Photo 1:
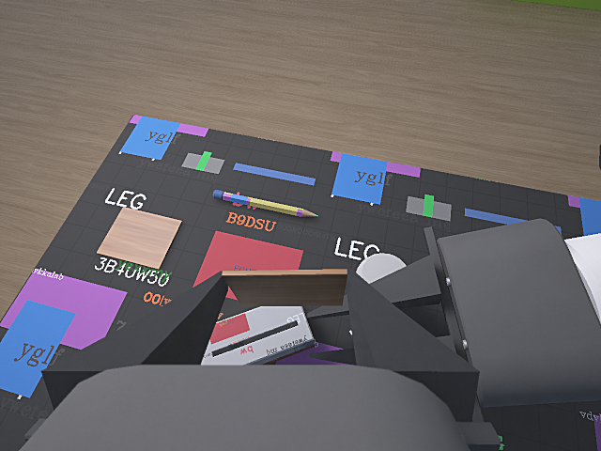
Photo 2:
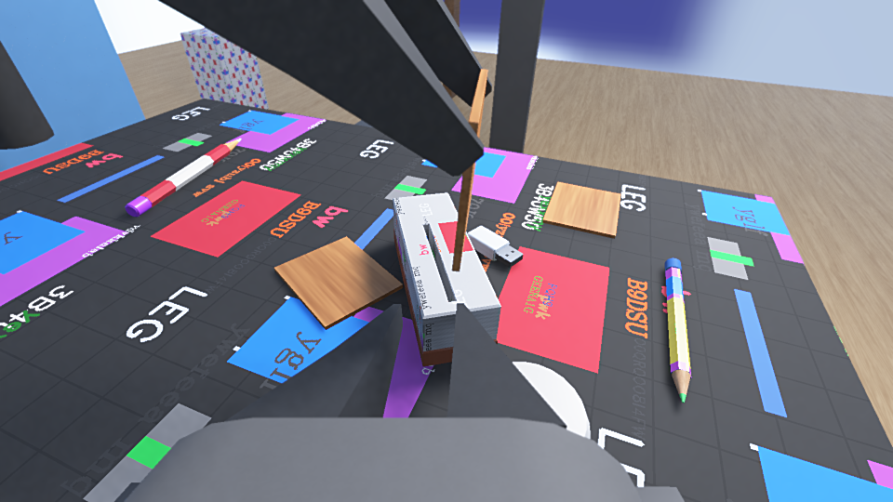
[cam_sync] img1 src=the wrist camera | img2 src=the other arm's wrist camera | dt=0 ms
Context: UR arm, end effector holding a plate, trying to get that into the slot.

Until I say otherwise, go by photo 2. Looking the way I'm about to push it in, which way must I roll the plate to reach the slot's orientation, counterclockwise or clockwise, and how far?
Counterclockwise, 20°.
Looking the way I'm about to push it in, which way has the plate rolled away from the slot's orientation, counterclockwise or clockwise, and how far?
Clockwise, 20°.
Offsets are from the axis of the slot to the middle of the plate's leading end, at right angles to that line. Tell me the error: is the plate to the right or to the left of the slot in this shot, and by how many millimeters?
To the right, 11 millimeters
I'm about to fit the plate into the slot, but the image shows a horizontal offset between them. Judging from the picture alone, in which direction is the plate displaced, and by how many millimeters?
Right, 11 mm.
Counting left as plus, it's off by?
-11 mm
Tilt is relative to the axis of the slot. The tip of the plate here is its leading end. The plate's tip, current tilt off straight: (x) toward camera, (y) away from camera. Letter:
x
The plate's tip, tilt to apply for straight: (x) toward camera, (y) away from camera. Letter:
y
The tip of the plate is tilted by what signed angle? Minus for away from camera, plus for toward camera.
+2°
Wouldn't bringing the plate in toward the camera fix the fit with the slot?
No
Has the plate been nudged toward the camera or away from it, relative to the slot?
Toward it
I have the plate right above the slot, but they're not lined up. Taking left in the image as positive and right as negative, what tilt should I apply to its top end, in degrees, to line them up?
3°
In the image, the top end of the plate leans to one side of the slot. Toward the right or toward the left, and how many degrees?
Toward the right, 3°
